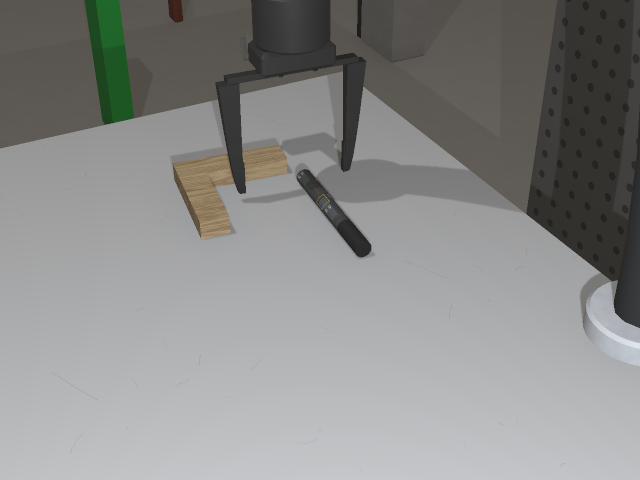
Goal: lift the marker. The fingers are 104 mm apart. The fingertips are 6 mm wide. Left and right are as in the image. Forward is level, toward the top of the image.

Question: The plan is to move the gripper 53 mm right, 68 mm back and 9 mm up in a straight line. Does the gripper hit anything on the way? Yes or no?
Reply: No
